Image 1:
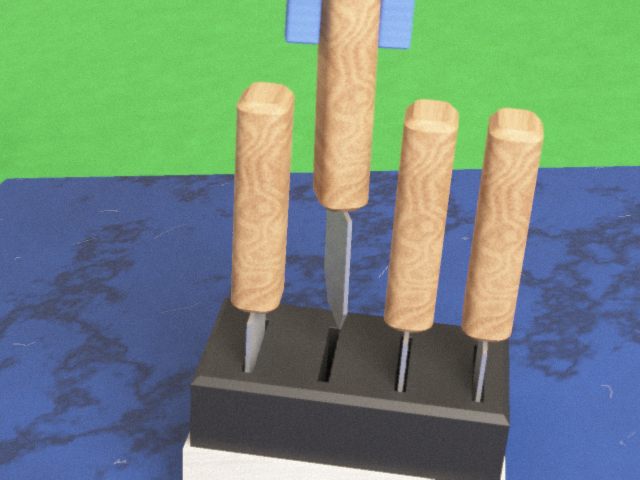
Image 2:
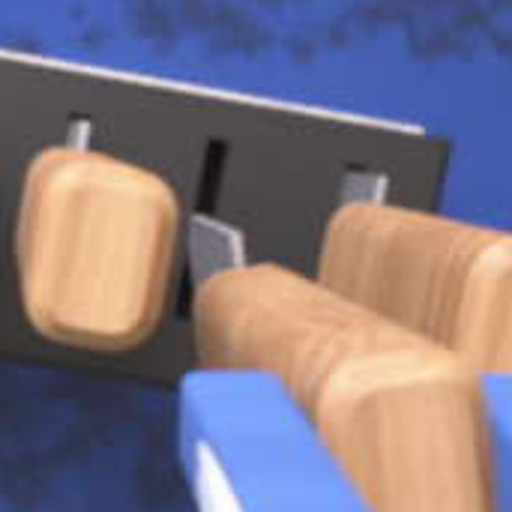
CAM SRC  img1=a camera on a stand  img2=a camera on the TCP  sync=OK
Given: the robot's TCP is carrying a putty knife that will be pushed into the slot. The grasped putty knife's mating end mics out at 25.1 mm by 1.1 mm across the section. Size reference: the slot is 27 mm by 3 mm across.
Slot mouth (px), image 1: (329, 353)
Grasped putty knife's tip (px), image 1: (334, 315)
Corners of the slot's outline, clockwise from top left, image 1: (329, 326), (340, 328), (328, 382), (317, 380)
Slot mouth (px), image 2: (201, 231)
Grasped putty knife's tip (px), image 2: (197, 298)
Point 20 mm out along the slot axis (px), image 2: (223, 243)
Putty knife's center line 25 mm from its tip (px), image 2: (231, 325)
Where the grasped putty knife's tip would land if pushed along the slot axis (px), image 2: (190, 292)
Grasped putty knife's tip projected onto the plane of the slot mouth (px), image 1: (332, 335)
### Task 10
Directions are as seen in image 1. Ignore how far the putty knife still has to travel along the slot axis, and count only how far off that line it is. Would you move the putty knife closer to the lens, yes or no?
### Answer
Yes
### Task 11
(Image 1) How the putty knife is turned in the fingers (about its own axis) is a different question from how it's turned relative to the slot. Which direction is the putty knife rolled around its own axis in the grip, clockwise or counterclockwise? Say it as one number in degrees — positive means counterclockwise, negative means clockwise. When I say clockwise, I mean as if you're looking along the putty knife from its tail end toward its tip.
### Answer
9
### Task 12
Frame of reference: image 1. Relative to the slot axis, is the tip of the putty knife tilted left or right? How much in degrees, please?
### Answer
Right, 1 degree
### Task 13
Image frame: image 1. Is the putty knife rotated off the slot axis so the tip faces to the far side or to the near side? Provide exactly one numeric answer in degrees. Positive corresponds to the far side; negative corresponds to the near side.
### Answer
0
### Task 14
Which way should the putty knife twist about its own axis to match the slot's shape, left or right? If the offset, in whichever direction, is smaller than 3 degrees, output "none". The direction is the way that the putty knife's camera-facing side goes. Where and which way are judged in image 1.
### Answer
Left
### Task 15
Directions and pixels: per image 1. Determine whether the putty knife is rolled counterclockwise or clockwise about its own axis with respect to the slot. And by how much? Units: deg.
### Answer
Counterclockwise, 19 degrees
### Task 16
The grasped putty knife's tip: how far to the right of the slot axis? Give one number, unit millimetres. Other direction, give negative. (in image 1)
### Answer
0.5
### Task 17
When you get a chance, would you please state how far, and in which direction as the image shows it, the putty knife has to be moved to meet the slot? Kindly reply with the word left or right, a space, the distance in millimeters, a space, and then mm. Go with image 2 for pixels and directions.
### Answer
right 1.4 mm
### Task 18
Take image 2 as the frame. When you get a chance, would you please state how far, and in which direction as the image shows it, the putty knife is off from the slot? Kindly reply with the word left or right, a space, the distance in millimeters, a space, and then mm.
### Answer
left 1.4 mm
